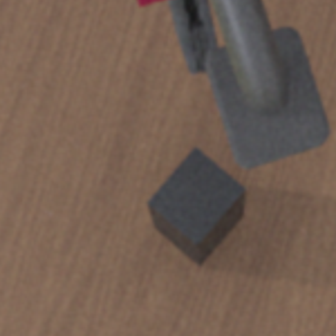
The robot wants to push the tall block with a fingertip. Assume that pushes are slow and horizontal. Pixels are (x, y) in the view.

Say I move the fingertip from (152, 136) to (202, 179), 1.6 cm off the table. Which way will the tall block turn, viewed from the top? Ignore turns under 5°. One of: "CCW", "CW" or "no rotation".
CW
